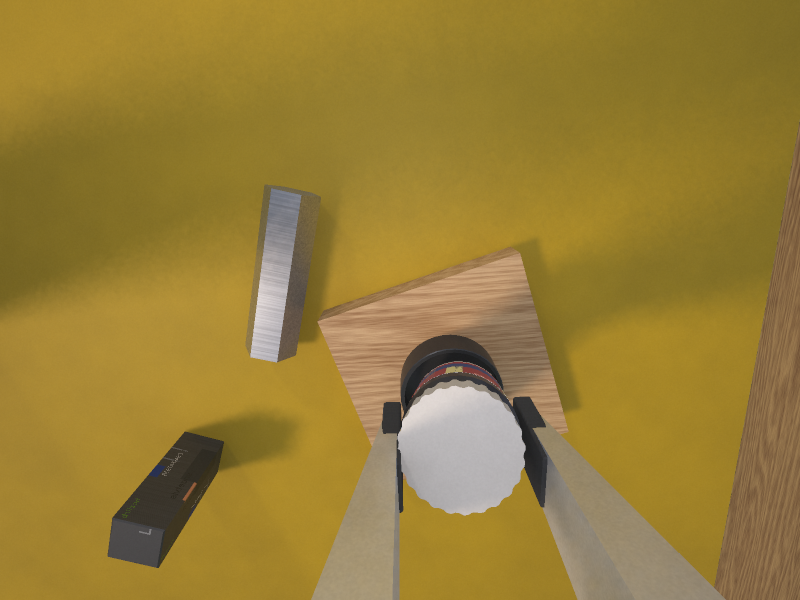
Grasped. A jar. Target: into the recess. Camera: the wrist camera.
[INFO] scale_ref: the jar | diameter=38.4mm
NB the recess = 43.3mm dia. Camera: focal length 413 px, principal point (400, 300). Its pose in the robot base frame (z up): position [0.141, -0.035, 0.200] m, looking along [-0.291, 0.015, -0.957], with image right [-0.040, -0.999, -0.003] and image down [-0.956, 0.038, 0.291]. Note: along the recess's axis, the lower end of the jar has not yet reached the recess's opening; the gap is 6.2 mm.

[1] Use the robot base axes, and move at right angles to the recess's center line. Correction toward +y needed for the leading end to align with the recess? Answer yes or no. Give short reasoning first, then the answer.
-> Move to the right ≈ -2.3 mm, along [0.21, -0.98, 0.00]
Move further from the camera ≈ -0.5 mm, along [-0.98, -0.21, 0.00]
y: -2.3 × -0.98 + -0.5 × -0.21 = 2.4 mm
Answer: yes
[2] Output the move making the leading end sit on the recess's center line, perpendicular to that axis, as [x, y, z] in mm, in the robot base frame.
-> [0.0, 2.4, 0.0]
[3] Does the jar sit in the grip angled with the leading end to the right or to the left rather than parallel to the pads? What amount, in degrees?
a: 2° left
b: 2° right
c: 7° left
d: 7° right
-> d
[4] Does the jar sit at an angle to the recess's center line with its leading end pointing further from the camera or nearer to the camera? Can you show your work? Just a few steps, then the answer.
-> Leading end at (459, 403)
50 mm back along its center line: (459, 435)
If it were straight, that would be at (480, 485)
The difference has a component of 45.8 px nearer to the camera
At about 2.62 px/mm, that's 45.8 / 2.62 = 17.5 mm
Its back end leans asin(17.5 / 50) = 20° that way, so its leading end points further from the camera
Answer: further
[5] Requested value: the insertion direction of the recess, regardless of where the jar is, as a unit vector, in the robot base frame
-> [0.00, 0.00, -1.00]
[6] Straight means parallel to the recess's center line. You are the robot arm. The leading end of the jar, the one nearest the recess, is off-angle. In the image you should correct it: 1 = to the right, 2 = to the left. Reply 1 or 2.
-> 2
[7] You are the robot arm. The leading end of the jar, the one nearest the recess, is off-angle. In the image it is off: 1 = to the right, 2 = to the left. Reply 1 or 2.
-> 1
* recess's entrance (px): (452, 396)
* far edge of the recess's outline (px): (461, 436)
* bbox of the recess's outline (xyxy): [404, 352, 499, 437]
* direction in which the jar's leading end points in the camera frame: [0.14, 0.04, 0.99]
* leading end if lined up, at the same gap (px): (453, 403)
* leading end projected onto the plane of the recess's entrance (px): (457, 396)
